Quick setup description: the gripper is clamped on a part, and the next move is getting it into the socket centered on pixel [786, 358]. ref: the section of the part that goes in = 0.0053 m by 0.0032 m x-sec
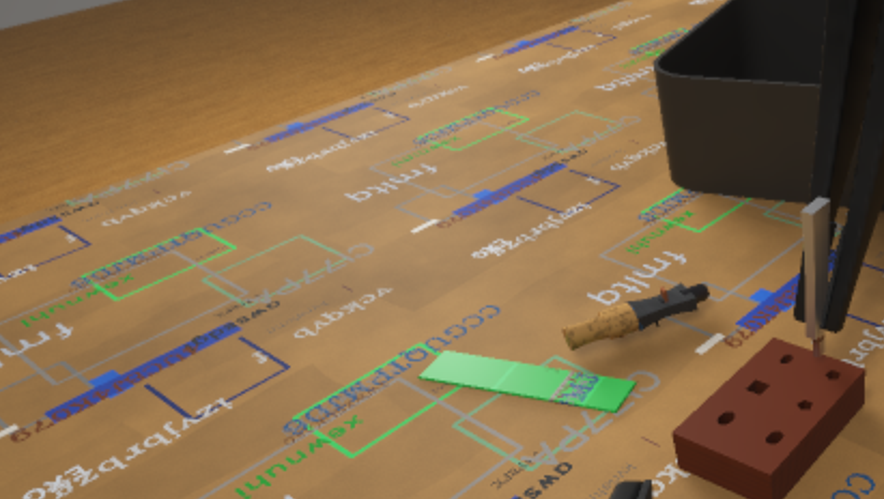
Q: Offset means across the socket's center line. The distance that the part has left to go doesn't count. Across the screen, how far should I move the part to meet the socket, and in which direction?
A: 11 mm to the left

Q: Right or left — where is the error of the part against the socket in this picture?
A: Right

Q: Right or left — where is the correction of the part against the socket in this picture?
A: Left
